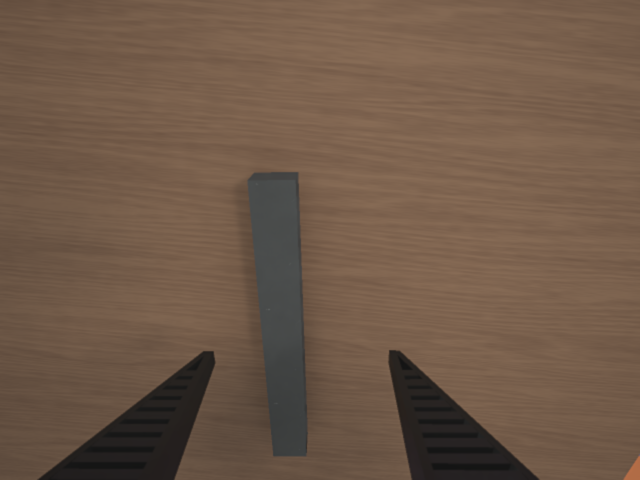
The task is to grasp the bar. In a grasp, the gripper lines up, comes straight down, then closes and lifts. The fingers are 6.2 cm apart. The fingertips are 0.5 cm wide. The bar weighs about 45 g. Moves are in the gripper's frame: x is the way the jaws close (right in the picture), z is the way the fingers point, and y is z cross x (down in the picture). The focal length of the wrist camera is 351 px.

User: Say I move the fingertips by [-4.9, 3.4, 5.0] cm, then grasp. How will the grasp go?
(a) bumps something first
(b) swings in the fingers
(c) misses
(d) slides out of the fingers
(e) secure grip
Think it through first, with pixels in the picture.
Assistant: Open fingertips: [160, 341] and [276, 341]
Their height above the table: 0.8 cm
Way in: a finger hits the bar at [282, 353].
Answer: a

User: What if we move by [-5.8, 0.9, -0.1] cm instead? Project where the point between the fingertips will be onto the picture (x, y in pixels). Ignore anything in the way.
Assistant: [145, 377]

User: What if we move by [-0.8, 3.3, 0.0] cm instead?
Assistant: [285, 422]

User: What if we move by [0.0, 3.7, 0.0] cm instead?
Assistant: [305, 429]
